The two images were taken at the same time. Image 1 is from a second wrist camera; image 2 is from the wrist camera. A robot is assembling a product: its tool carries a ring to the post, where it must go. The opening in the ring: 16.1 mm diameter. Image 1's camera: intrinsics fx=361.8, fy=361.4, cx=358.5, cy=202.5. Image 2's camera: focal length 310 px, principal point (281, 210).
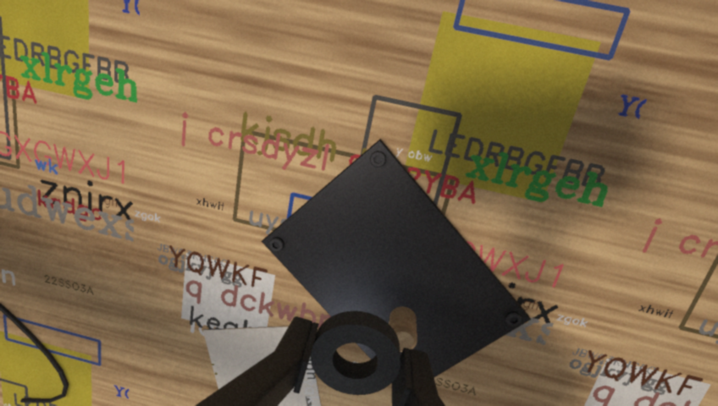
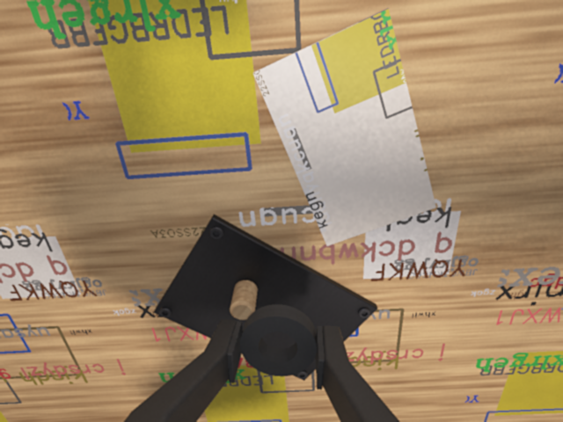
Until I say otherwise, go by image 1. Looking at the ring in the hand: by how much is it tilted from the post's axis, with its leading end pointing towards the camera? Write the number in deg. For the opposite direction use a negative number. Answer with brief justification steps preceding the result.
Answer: Leading end at (356, 345)
10 mm back along its center line: (354, 366)
If it were straight, that would be at (353, 364)
The difference has a component of 2.2 px farther from the camera
At about 2.45 px/mm, that's 2.2 / 2.45 = 0.9 mm
Its tail end leans asin(0.9 / 10) = 5° that way, so its leading end points closer to the camera
Answer: 5

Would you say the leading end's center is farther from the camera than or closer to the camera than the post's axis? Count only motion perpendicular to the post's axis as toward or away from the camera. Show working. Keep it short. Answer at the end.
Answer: Image 1: leading end at (356, 345), post at (402, 341)
Image 2: leading end at (279, 334), post at (242, 312)
Let g be the gap along the axis, d the offset away from image 1's camera, and s the offset to the right in image 1
s ≈ -17.2 mm
In image 1 it looks 2.4 mm out along the axis: 0.59 g + 0.81 d + 0.08 s = 2.4
In image 2 it looks 6.7 mm out along the axis: 0.69 g - 0.67 d + 0.27 s = 6.7
Solving: g = 12.3 mm, d = -4.3 mm
Answer: Closer

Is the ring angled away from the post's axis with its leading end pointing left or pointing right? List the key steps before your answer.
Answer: Leading end at (356, 345)
10 mm back along its center line: (354, 366)
If it were straight, that would be at (353, 364)
The difference has a component of 1.6 px right
At about 2.91 px/mm, that's 1.6 / 2.91 = 0.5 mm
Its tail end leans asin(0.5 / 10) = 3° that way, so its leading end points left
Answer: Left

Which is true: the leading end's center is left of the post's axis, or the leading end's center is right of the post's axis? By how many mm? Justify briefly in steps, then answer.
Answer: Leading end at (356, 345), post at (402, 341)
Gap along the axis ≈ 12.2 mm
Pushed straight on, it lands at (360, 326)
Its miss has a component of 43.0 px left
Scale that way ≈ 2.5 px/mm
Offset = 43.0 / 2.5 = 17.2 mm
Answer: 17.2 mm left
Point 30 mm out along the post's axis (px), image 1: (401, 399)
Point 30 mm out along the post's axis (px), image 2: (232, 369)
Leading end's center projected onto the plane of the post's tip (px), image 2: (279, 313)
